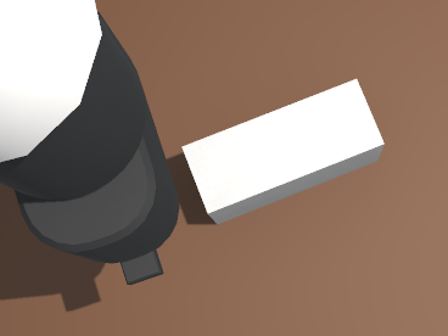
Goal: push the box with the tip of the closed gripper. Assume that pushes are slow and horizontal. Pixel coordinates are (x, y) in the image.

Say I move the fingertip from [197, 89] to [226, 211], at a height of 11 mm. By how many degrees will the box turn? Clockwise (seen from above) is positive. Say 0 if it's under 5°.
-39
